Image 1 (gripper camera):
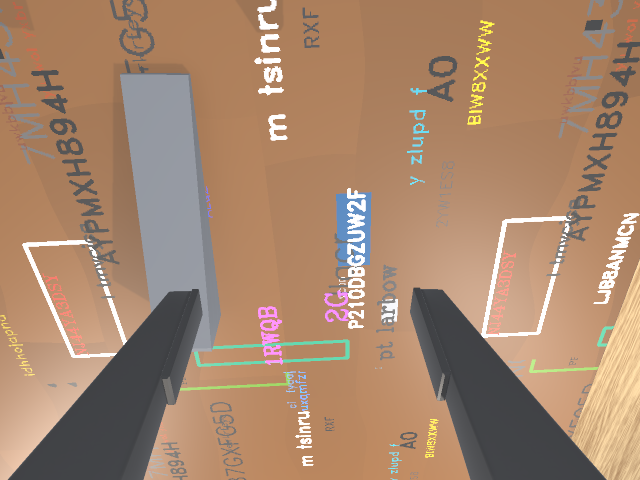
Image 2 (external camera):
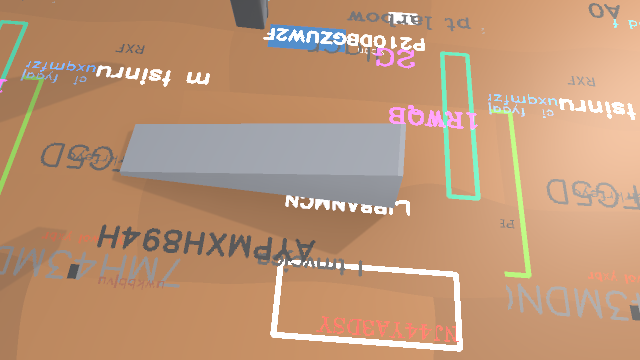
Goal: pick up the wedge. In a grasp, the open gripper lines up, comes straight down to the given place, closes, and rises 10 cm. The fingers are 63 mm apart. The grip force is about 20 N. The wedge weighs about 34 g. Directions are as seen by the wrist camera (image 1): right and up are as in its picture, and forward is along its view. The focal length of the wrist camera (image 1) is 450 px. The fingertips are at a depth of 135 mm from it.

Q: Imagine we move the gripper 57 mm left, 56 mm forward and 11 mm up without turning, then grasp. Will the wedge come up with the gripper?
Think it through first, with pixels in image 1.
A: Open fingertips: [100, 257] and [250, 256]
Their height above the table: 9 mm
Way in: clear.
The fingers overlap it by 10 mm from their tips.
Width at the pads: 23 mm
Once gripped, the pads press on it head-on.
Weight: about 34 g
Center of mass: [179, 252], 2 mm horizontally from the middle of where it's gripped
The pads can hold that.
Answer: Yes

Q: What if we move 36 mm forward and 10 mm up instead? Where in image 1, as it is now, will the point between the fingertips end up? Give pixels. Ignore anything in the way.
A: [309, 261]

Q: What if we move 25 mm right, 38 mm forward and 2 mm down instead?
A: [376, 292]

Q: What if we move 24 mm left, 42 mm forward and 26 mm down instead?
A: [248, 351]

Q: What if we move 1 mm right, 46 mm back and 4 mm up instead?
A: [304, 311]

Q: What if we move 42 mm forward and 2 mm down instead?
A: [310, 291]

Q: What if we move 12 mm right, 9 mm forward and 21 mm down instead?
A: [343, 361]

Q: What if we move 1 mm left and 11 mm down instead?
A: [302, 335]

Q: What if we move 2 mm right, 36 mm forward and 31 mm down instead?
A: [314, 367]
